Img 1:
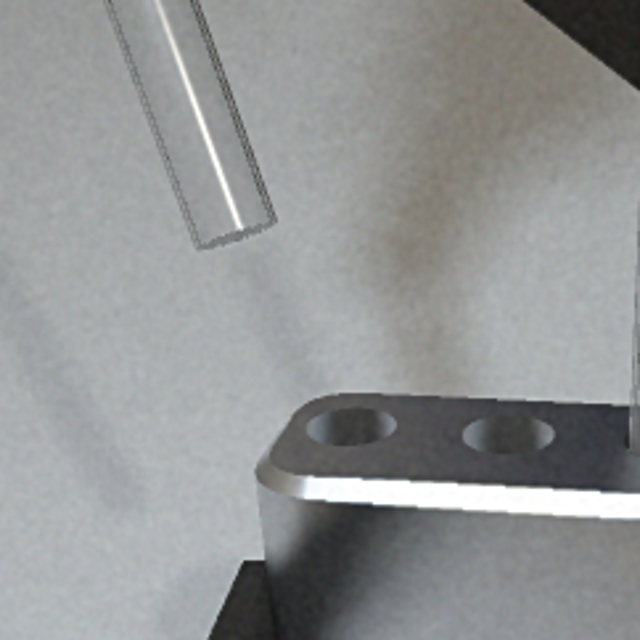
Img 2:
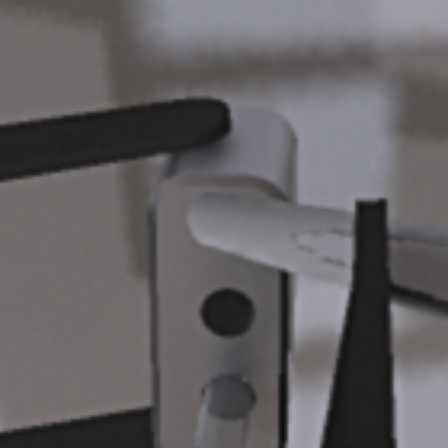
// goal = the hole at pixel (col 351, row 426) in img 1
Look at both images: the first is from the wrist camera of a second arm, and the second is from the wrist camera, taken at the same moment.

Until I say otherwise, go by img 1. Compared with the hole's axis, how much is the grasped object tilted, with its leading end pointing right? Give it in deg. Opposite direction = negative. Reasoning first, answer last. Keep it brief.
Leading end at (236, 236)
20 mm back along its center line: (170, 55)
If it were straight, that would be at (214, 43)
The difference has a component of 48.5 px left
At about 9.55 px/mm, that's 48.5 / 9.55 = 5.1 mm
Its tail end leans asin(5.1 / 20) = 15° that way, so its leading end points right
Answer: 15
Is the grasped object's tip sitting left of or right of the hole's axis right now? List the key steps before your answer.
Leading end at (236, 236), hole at (351, 426)
Gap along the axis ≈ 22.8 mm
Pushed straight in, it lands at (258, 424)
Its miss has a component of 91.6 px left
Scale that way ≈ 8.37 px/mm
Offset = 91.6 / 8.37 = 10.9 mm
Answer: left
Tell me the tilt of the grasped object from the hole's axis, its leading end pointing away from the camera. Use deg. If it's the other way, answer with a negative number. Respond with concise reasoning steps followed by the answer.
If it were straight, the grasped object would be seen about 74° from end-on
It's seen about 96° from end-on
Its tail end leans 96 - 74 = 22° away from the camera, so its leading end points towards the camera
Answer: -22
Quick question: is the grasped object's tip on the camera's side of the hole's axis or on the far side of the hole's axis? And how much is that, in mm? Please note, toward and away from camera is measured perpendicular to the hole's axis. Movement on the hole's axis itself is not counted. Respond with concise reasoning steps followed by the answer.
Img 1: leading end at (236, 236), hole at (351, 426)
Img 2: leading end at (214, 218), hole at (228, 224)
Let g be the gap along the axis, d the offset away from img 1's camera, and s the offset to the right in img 1
s ≈ -10.9 mm
In img 1 it looks 21.8 mm out along the axis: 0.91 g + 0.41 d + 0.02 s = 21.8
In img 2 it looks -2.4 mm across the axis (right is positive): 0.89 d + 0.46 s = -2.4
Solving: g = 22.9 mm, d = 2.9 mm
Answer: 2.9 mm to the far side
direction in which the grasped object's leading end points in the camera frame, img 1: [0.32, 0.93, 0.20]
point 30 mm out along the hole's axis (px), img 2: (215, 294)
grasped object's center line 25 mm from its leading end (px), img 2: (245, 225)
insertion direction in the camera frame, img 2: [-0.03, -0.41, 0.91]
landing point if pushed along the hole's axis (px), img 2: (224, 169)
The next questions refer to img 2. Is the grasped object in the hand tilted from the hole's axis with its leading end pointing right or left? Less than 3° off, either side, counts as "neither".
left
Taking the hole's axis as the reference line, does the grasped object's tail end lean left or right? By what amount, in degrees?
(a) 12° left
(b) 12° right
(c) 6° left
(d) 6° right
b
